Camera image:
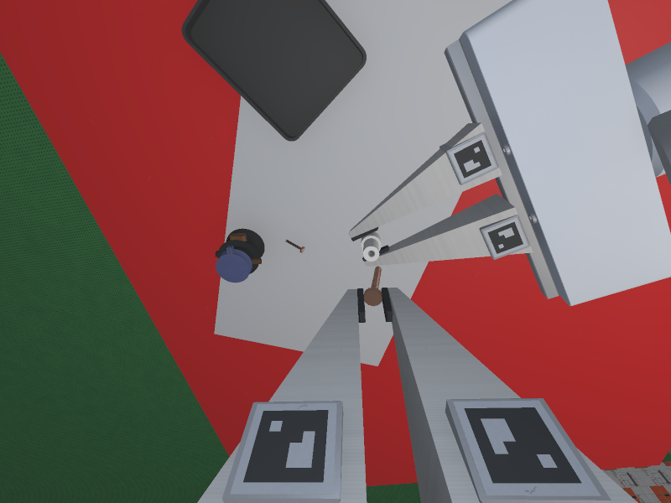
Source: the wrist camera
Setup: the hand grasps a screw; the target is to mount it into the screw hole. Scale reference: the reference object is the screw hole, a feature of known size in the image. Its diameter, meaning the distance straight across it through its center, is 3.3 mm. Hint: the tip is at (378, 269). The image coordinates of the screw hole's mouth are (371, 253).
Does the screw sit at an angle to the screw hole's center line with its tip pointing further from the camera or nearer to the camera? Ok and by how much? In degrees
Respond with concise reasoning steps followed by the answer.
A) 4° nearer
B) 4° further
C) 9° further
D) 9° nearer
Tip at (378, 269)
20 mm back along its center line: (373, 296)
If it were straight, that would be at (379, 289)
The difference has a component of 7.7 px further from the camera
At about 2.38 px/mm, that's 7.7 / 2.38 = 3.2 mm
Its back end leans asin(3.2 / 20) = 9° that way, so its tip points nearer to the camera
Answer: D

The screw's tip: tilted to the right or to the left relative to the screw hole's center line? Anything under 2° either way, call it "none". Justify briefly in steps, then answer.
Tip at (378, 269)
20 mm back along its center line: (373, 296)
If it were straight, that would be at (379, 289)
The difference has a component of 6.8 px to the left
At about 2.66 px/mm, that's 6.8 / 2.66 = 2.6 mm
Its back end leans asin(2.6 / 20) = 7° that way, so its tip points to the right
Answer: Right
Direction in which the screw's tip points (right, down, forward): [0.22, -0.47, 0.85]
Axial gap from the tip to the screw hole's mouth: 24.1 mm
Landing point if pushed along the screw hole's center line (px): (377, 251)
